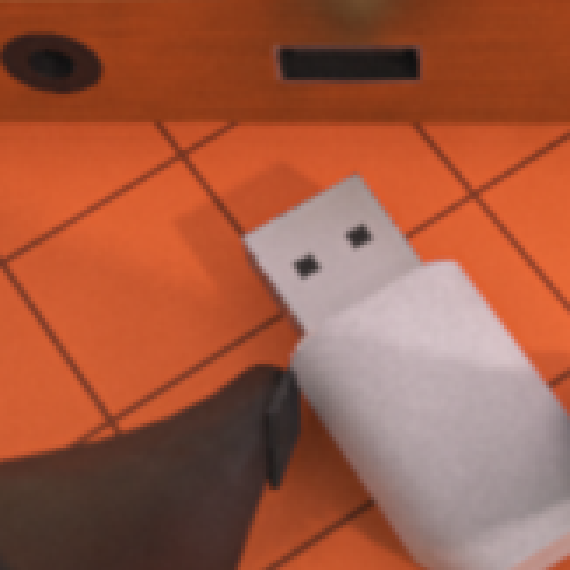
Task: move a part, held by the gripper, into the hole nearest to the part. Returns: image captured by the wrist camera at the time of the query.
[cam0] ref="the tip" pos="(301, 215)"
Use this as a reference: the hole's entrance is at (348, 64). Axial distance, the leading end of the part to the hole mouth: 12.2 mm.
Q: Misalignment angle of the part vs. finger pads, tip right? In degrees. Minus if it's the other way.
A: -34
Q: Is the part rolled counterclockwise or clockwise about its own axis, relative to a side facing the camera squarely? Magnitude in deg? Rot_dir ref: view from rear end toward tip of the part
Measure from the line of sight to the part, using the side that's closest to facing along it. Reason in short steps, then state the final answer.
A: Across its tip, its midline runs from (242, 248) to (358, 183)
Square to the camera, that would run from (245, 255) to (356, 176)
So it's rolled about 13° clockwise
Answer: 13 degrees clockwise
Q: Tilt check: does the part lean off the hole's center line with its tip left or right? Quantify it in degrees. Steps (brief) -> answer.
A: Tip at (301, 215)
30 mm back along its center line: (487, 482)
If it were straight, that would be at (282, 534)
The difference has a component of 202.7 px right
At about 12.15 px/mm, that's 202.7 / 12.15 = 16.7 mm
Its rear end leans asin(16.7 / 30) = 34° that way, so its tip points left
Answer: 34 degrees left
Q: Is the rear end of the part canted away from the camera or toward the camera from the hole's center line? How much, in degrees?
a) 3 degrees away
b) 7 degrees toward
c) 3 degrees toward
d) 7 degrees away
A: c
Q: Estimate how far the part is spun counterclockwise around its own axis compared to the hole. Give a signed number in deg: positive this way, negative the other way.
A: 0
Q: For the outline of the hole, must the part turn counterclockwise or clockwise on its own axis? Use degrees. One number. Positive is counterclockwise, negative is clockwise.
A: 0
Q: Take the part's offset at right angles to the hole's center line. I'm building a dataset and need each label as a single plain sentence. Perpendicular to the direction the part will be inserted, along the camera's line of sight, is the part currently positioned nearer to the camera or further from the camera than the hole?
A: It is positioned further from the camera.
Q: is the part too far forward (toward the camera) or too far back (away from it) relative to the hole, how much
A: too far back, 5.7 mm
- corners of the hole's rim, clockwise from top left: (276, 47), (418, 47), (419, 80), (281, 80)
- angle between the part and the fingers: 59 degrees
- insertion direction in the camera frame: [0.04, -0.92, 0.38]
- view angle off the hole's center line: 54 degrees
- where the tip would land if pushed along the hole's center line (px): (308, 99)
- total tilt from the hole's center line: 34 degrees
